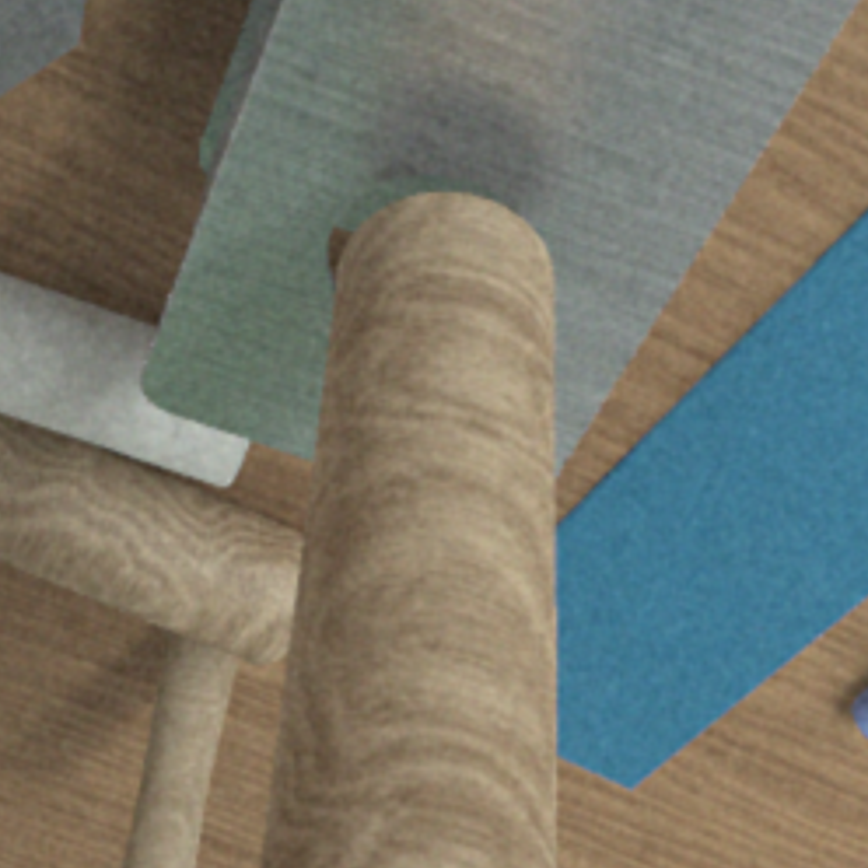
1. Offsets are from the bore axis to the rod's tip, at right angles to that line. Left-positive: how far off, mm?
-1.7 mm

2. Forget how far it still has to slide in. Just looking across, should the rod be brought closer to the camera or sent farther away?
farther away

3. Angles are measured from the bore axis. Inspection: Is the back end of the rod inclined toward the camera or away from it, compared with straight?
The back end is inclined 2° toward the camera.

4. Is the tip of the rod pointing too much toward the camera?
No

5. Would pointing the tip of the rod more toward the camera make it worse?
No
